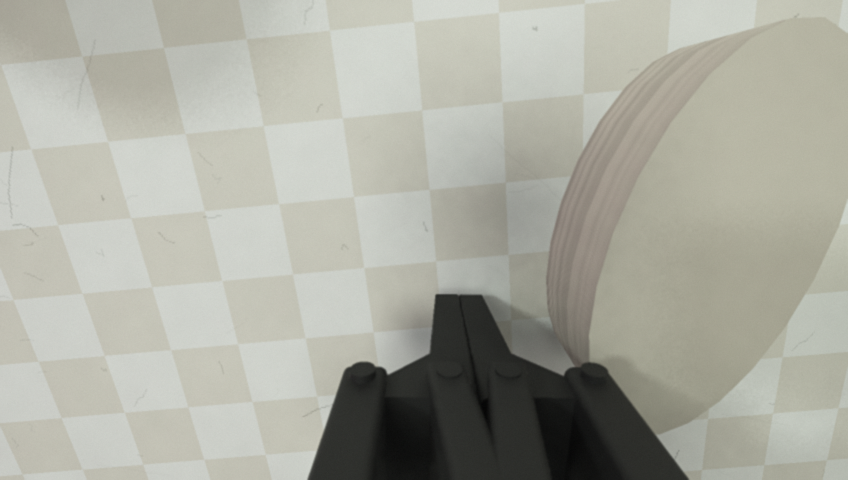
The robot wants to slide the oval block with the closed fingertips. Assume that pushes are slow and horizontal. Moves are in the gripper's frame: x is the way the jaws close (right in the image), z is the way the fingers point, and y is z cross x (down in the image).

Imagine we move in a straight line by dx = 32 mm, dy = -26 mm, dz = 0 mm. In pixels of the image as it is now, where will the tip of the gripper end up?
[585, 240]

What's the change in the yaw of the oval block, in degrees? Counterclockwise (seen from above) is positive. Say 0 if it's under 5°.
0
